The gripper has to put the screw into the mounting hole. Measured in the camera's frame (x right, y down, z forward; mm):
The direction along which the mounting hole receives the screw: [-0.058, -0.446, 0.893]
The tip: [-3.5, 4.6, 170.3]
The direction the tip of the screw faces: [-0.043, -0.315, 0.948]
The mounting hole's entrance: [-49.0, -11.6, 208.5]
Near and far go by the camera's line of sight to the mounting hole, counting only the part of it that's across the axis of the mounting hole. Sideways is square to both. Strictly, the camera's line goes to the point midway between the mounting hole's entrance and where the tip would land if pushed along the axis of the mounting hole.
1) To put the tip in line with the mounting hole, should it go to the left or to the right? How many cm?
Left, 4.16 cm
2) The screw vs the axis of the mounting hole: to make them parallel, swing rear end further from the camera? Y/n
Yes
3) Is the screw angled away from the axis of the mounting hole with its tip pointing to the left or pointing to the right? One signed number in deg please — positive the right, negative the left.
2
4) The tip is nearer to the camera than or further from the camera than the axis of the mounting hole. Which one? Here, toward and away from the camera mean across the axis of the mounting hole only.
Nearer
